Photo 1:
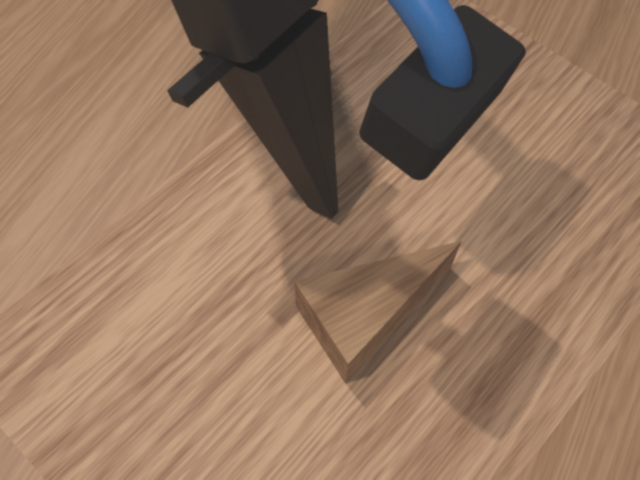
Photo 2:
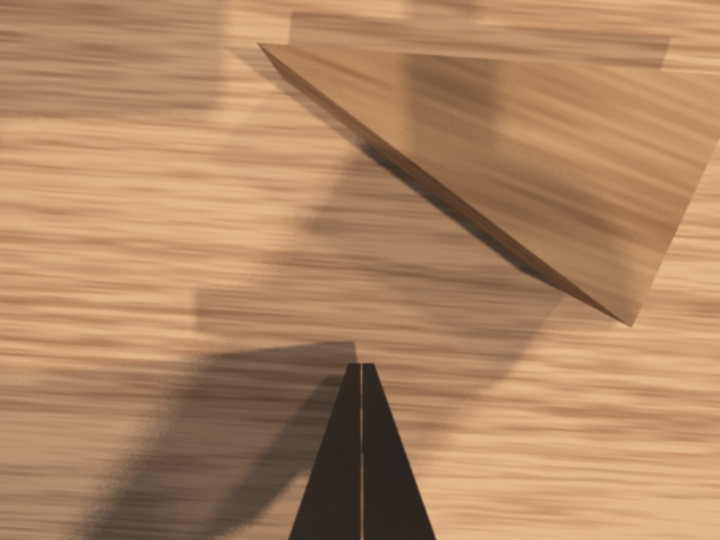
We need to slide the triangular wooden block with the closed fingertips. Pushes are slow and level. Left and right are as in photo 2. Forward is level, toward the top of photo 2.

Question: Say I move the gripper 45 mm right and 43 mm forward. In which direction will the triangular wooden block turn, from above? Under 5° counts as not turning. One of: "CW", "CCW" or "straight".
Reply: CCW

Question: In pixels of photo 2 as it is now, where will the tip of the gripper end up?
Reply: [577, 190]
